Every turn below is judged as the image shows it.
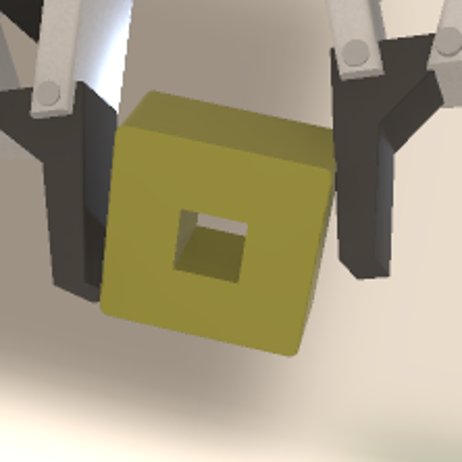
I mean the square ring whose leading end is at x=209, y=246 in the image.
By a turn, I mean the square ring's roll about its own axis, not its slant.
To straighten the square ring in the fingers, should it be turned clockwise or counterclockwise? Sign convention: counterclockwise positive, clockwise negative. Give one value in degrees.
+20

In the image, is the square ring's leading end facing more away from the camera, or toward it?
Toward
